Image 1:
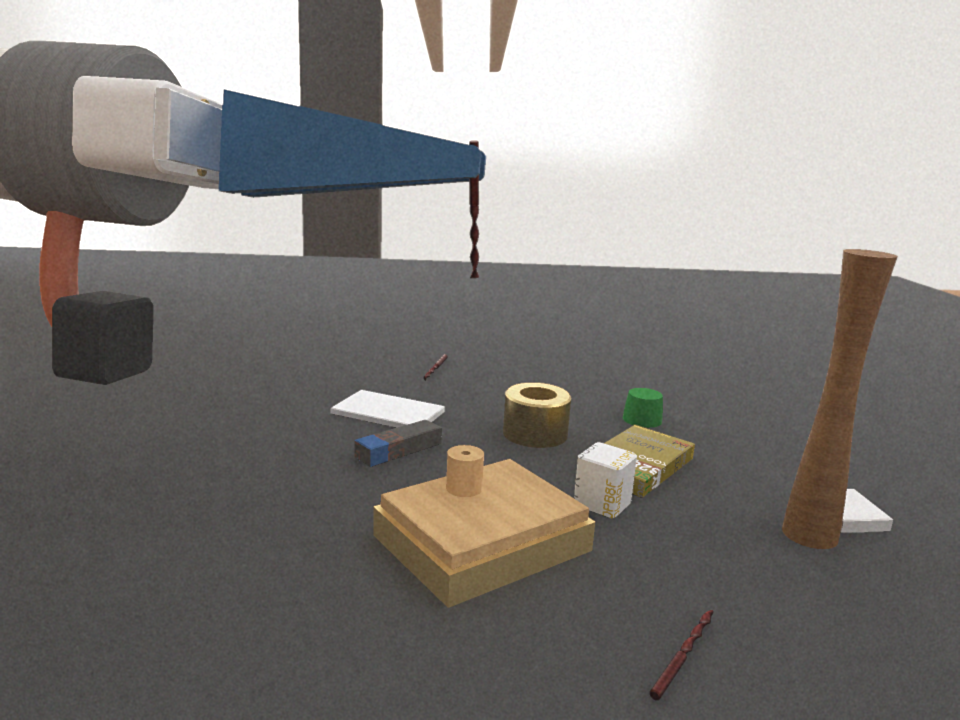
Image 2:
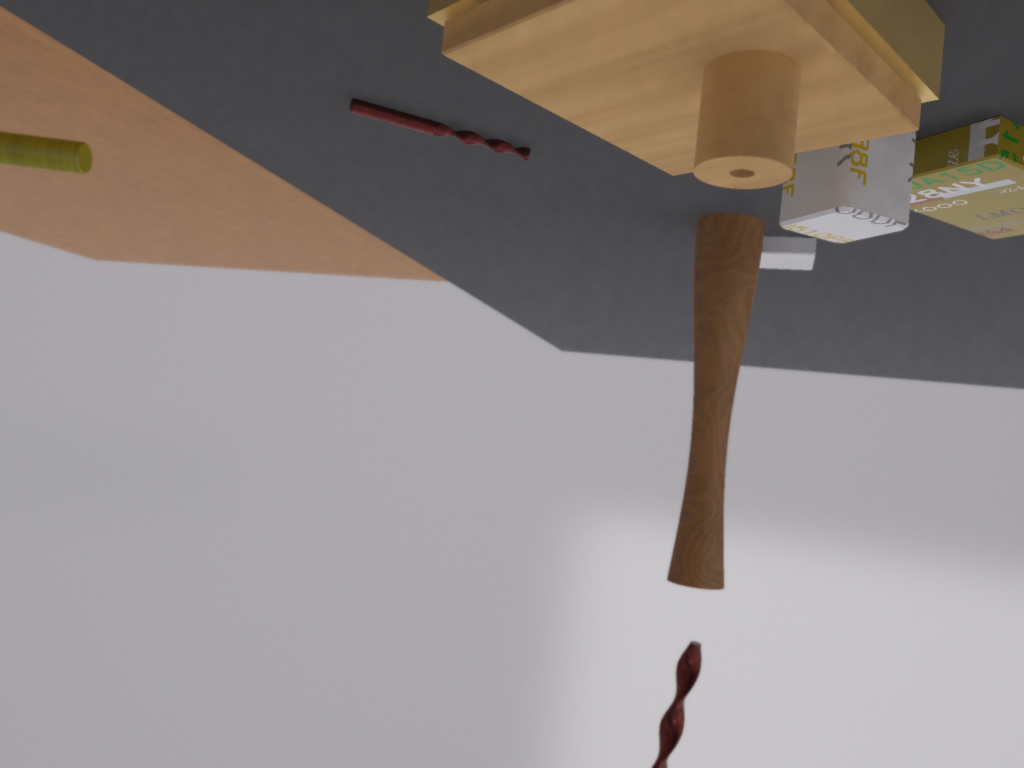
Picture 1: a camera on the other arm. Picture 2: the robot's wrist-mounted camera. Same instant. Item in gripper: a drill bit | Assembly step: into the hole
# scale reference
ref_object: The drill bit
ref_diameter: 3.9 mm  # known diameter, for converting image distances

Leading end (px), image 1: (474, 277)
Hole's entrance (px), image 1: (465, 452)
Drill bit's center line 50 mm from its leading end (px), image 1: (474, 154)
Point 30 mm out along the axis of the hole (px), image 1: (468, 389)
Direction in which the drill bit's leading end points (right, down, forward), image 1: [0.00, 0.88, 0.48]
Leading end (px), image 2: (695, 643)
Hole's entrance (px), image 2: (742, 173)
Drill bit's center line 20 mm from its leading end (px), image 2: (661, 762)
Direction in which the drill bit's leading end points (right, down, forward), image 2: [0.30, -0.95, 0.07]
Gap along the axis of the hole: 79.0 mm
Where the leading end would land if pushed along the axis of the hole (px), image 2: (741, 173)
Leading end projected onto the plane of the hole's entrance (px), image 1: (466, 453)
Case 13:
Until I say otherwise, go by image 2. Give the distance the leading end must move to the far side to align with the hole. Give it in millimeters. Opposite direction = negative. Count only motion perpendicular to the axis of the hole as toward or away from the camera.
-0.1
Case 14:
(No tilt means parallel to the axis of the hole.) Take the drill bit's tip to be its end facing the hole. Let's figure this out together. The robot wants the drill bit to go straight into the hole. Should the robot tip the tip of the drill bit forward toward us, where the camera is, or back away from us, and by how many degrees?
Forward toward us, 4 degrees.
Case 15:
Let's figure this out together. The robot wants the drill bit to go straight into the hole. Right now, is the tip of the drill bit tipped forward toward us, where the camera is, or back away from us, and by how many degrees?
Back away from us, 4 degrees.
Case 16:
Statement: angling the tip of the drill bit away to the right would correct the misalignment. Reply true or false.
false
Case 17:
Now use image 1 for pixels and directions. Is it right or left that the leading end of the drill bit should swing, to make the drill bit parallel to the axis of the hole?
Left
